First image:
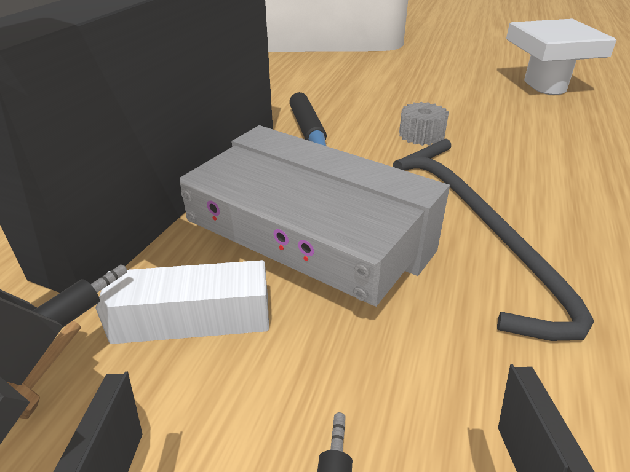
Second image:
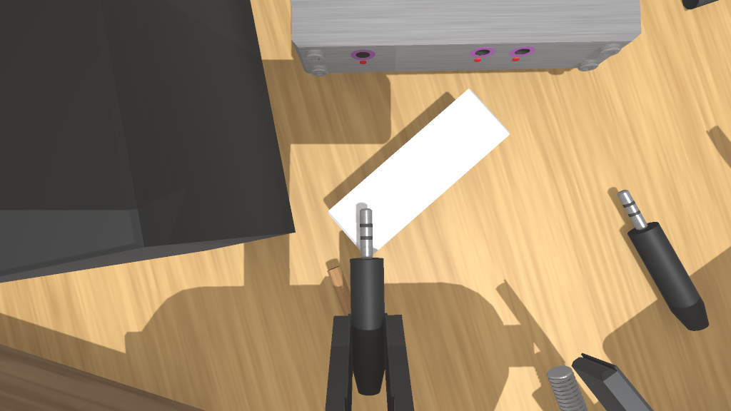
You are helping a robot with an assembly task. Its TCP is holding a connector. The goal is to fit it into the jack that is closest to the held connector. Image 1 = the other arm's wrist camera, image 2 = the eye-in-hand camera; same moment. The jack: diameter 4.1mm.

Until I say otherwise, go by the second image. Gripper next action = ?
It's lined up and straight, so guide it straight in.
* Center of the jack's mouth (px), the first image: (213, 208)
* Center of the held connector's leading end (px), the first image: (124, 268)
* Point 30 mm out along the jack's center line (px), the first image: (156, 247)
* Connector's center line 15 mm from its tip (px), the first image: (87, 292)
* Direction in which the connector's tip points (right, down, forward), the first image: [0.56, -0.50, 0.66]
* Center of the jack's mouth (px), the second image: (362, 54)
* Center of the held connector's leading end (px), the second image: (365, 208)
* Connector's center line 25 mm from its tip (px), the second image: (367, 298)
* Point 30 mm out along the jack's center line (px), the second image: (364, 158)
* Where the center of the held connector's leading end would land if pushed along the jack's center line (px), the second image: (362, 54)
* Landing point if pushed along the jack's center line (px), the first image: (213, 207)
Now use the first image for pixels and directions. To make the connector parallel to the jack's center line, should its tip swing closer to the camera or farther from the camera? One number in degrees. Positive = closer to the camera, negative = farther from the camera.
0
